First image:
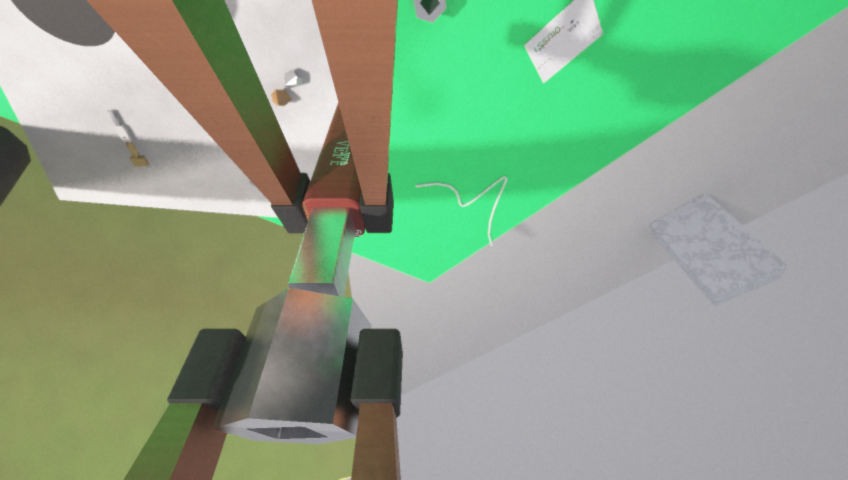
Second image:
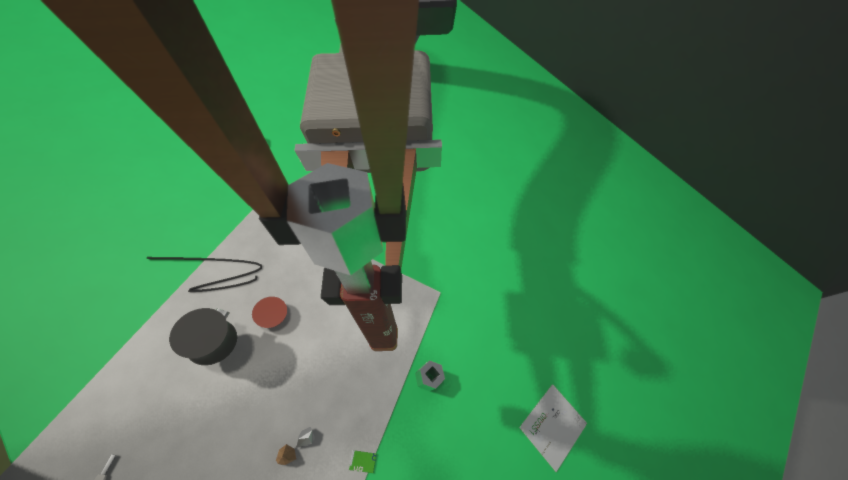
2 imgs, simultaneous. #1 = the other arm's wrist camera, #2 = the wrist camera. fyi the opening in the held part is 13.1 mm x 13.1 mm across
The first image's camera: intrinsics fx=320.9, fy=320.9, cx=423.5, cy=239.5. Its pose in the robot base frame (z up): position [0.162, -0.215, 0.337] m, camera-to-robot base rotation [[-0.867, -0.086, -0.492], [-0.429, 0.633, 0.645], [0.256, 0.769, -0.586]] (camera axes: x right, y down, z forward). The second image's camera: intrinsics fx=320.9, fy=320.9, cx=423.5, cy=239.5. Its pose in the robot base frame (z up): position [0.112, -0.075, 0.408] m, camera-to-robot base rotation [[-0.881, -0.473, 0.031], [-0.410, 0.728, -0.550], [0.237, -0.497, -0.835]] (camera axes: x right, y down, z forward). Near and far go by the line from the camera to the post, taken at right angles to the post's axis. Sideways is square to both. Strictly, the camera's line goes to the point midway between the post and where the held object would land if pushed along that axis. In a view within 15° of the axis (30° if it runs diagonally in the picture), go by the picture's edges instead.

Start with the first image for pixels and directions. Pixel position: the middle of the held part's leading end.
x=316, y=315

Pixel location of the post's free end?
x=316, y=294

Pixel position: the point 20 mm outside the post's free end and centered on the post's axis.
x=298, y=366

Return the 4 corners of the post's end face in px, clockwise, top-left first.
x=287, y=282, x=333, y=282, x=342, y=305, x=300, y=305

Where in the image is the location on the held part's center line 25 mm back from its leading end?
x=292, y=418

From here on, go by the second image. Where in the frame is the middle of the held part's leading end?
x=347, y=241

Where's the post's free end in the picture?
x=347, y=250

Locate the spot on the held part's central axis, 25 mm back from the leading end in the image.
x=331, y=201

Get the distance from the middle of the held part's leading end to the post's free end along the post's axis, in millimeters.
6.5 mm

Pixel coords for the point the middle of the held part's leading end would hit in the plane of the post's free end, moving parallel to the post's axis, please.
x=351, y=250

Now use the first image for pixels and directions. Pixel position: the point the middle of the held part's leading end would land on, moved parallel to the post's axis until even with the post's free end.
x=321, y=294

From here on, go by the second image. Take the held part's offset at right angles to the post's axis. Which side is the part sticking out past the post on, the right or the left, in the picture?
right

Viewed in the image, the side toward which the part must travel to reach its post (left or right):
Left

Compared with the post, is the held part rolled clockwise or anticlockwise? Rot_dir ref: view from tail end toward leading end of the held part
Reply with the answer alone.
Anticlockwise

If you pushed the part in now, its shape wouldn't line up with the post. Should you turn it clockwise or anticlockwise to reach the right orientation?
Turn it clockwise.

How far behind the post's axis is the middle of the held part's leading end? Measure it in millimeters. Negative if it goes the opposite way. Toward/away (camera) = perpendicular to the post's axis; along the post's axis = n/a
-0.7
